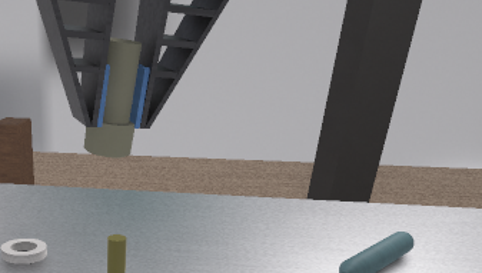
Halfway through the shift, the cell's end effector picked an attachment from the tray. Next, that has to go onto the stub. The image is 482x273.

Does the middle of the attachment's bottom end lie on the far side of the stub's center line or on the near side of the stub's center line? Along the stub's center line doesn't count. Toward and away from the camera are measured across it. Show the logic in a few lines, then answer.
Leading end at (107, 150), stub at (117, 237)
Gap along the axis ≈ 24.5 mm
Pushed straight on, it lands at (105, 227)
Its miss has a component of 10.3 px to the far side
Scale that way ≈ 1.08 px/mm
Offset = 10.3 / 1.08 = 9.5 mm
Final answer: far side
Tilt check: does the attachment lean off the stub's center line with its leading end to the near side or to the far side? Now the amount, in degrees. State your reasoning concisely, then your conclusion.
If it were straight, the attachment would be seen about 78° from end-on
It's seen about 75° from end-on
Its upper end leans 78 - 75 = 3° to the near side, so its leading end points to the far side
Final answer: far side, 3 degrees
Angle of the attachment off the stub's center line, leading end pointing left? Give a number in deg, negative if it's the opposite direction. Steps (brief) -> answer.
Leading end at (107, 150)
20 mm back along its center line: (117, 80)
If it were straight, that would be at (108, 78)
The difference has a component of 9.2 px right
At about 3.51 px/mm, that's 9.2 / 3.51 = 2.6 mm
Its upper end leans asin(2.6 / 20) = 7° that way, so its leading end points left
Final answer: 7
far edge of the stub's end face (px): (117, 234)
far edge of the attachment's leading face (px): (107, 144)
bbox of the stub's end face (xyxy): [107, 234, 126, 241]
